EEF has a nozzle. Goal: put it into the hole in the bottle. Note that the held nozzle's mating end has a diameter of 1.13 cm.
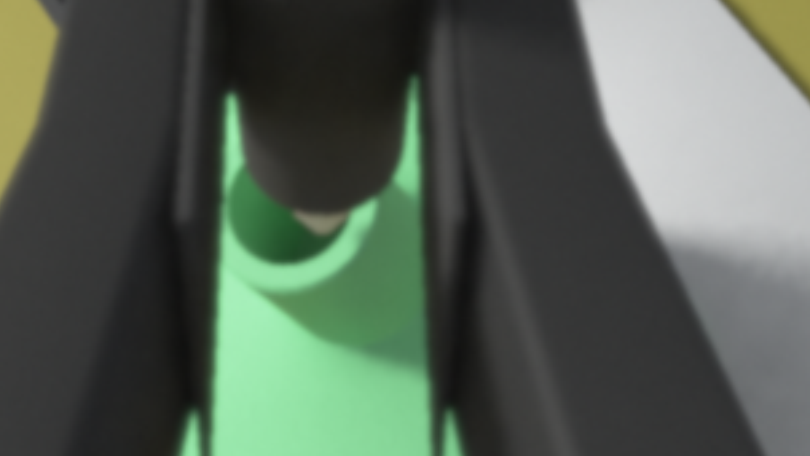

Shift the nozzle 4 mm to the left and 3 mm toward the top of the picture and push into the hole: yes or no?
No. Swing the nozzle's back end 16° to the left, pivoting on its tip. Then make that move, and slide it straight in.
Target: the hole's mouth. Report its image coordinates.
(289, 200)
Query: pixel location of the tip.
(322, 220)
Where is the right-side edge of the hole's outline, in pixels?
(354, 194)
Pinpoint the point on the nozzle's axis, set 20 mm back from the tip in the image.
(322, 143)
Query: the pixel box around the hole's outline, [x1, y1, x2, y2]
[226, 136, 354, 266]
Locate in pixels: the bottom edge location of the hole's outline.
(289, 266)
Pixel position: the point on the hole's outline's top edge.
(290, 136)
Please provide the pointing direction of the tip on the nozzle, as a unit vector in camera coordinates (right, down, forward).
[0.00, 0.39, 0.92]
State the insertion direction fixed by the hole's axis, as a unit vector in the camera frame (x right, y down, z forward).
[0.28, 0.37, 0.89]
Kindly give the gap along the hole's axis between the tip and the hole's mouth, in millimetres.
3
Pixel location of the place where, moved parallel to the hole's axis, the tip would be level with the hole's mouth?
(331, 229)
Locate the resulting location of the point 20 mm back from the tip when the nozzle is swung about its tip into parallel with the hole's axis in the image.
(249, 149)
